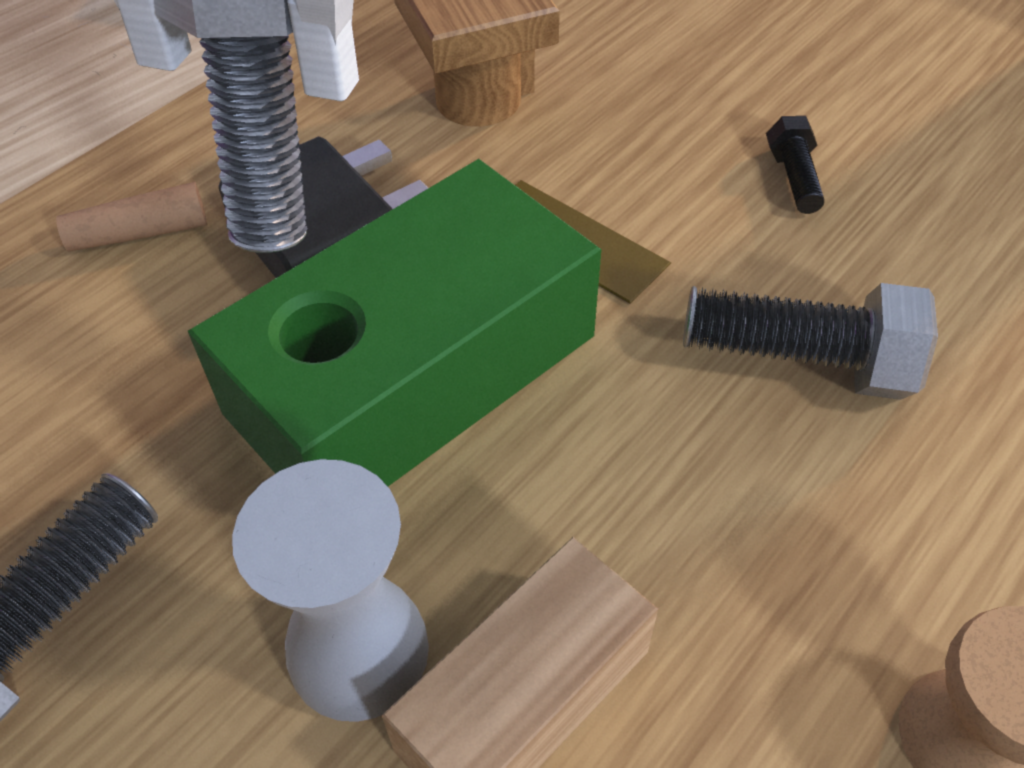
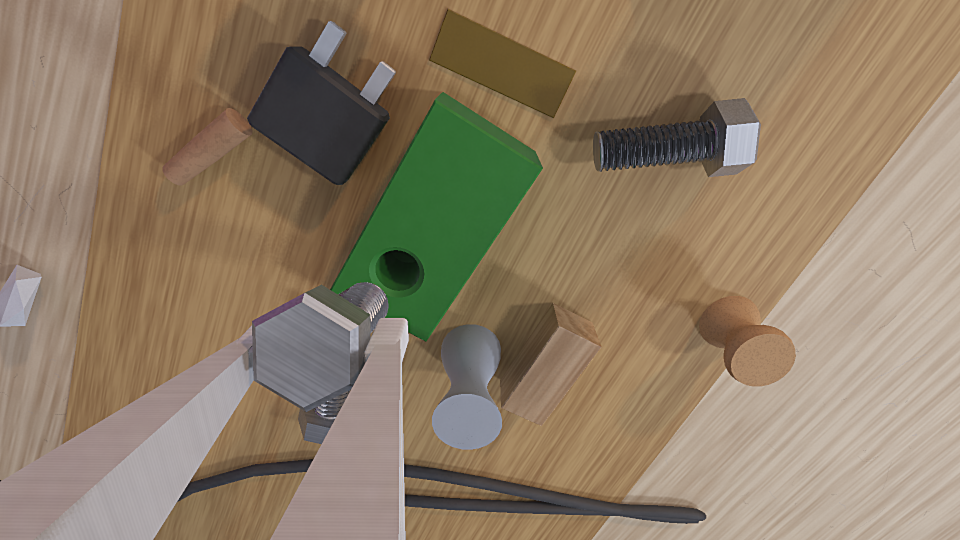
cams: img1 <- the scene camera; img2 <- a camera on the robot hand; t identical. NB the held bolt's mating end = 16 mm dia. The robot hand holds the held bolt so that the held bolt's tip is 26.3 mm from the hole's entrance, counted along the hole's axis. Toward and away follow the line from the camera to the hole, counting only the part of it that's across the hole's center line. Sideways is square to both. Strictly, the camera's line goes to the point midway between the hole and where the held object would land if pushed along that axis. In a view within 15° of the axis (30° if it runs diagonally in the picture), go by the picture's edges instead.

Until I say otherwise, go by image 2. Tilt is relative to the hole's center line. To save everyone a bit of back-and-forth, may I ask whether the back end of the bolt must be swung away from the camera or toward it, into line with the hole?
Away

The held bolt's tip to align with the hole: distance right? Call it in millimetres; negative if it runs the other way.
5.4

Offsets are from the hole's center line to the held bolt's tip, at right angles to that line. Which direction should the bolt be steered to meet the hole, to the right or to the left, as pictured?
It should be steered to the right.

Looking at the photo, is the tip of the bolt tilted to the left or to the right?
To the right.

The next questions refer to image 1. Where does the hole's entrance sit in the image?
(317, 326)

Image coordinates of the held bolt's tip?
(268, 234)

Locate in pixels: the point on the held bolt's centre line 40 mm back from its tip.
(244, 34)

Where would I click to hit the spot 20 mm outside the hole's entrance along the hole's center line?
(300, 262)

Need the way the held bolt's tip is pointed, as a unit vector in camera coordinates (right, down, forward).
[-0.05, 0.79, 0.61]

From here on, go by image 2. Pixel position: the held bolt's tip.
(366, 304)

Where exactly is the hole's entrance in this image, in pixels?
(396, 272)

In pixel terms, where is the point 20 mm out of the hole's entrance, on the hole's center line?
(387, 296)

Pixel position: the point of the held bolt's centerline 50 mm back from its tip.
(312, 347)

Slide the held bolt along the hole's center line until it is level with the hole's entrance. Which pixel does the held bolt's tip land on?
(381, 272)

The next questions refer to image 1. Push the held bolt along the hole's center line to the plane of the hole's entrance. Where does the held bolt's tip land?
(292, 320)
